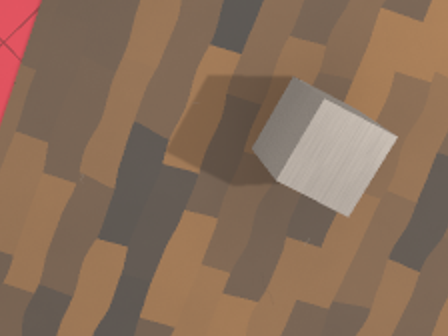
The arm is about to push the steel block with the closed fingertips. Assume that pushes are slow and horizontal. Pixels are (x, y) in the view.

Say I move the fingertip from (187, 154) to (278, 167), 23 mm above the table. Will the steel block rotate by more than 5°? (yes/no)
yes
